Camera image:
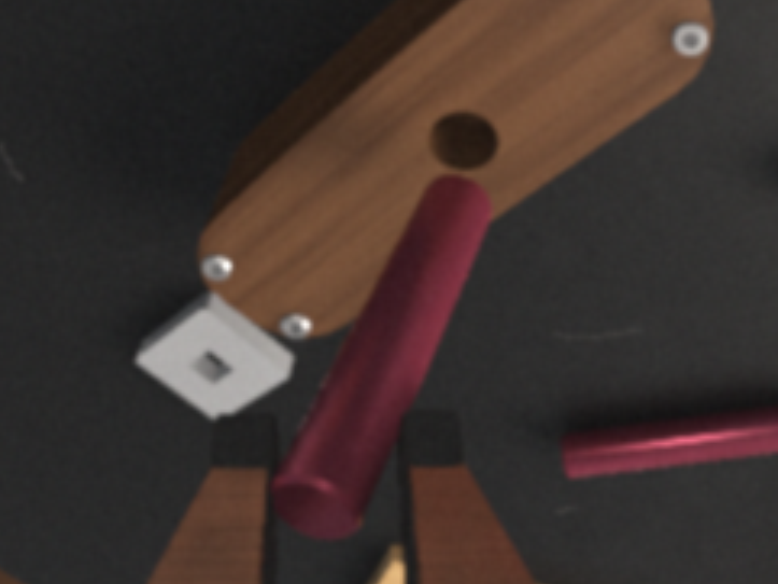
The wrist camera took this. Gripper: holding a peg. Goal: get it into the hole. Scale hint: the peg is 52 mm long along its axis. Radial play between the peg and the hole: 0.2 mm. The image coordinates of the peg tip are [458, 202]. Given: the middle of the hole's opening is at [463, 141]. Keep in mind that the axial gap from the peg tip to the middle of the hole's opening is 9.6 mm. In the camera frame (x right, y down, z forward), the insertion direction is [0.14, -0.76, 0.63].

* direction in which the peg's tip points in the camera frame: [0.34, -0.72, 0.60]

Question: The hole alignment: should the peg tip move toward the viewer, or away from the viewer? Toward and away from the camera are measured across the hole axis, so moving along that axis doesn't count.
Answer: toward

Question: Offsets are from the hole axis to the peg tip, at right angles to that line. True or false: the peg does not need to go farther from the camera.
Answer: True

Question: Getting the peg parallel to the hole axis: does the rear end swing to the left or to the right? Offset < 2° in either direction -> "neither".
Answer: right
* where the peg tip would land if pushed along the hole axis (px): [461, 162]
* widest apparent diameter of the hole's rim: 71 px
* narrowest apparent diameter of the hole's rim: 59 px
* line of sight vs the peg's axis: 36°
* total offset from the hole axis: 3 mm
